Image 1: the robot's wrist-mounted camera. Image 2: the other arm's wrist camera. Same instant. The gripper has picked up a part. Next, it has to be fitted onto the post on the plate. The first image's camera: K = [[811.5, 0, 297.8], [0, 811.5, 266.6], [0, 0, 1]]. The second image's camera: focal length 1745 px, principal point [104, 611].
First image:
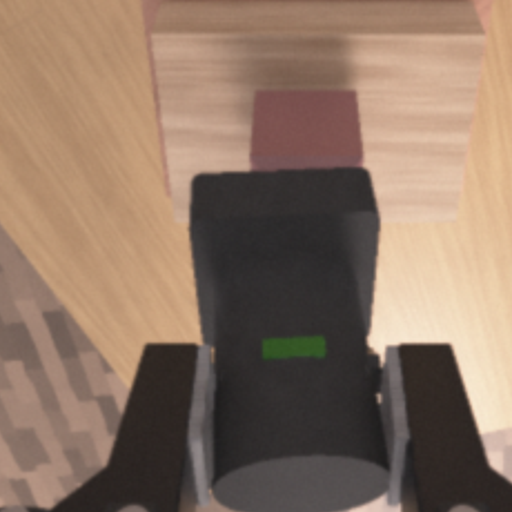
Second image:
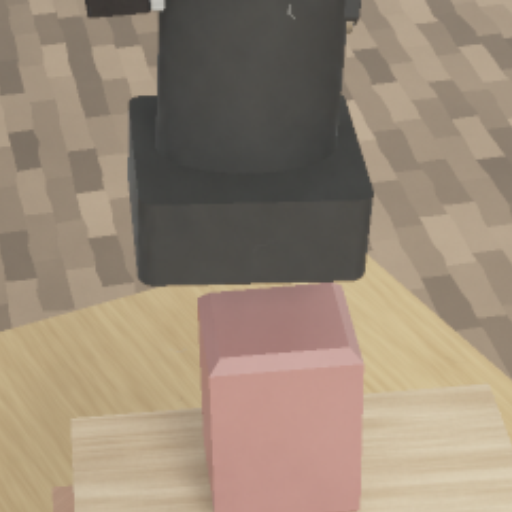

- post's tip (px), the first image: [306, 207]
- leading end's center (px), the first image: [282, 237]
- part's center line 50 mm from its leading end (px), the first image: [299, 445]
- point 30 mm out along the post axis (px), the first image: [307, 301]
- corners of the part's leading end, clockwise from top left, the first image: [189, 172], [371, 165], [361, 293], [203, 300]
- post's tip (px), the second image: [277, 319]
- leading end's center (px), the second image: [241, 226]
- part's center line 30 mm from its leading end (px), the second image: [251, 42]
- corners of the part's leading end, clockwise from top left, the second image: [127, 174], [335, 169], [367, 282], [138, 288]
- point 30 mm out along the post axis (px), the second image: [275, 144]
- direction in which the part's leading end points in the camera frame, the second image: [0.00, 0.73, 0.68]
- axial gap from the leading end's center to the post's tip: 15.1 mm
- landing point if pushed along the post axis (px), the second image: [243, 309]
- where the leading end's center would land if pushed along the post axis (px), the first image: [283, 193]
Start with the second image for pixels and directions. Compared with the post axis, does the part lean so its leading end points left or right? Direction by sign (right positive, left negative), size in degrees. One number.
-4
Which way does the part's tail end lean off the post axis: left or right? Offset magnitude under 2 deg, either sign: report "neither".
right
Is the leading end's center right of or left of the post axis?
left
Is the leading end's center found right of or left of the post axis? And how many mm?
left, 5.4 mm
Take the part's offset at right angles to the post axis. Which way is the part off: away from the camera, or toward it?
away
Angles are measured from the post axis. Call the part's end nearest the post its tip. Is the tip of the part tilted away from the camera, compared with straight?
Yes
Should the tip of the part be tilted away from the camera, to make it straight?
No
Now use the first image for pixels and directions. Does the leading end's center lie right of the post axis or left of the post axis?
left
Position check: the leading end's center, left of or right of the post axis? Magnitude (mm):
left, 5.1 mm
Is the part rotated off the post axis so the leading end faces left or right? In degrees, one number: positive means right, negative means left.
-4
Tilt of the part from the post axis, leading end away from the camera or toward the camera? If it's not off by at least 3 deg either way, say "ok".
ok
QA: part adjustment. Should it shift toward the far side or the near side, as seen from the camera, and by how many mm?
Far side, 3.7 mm
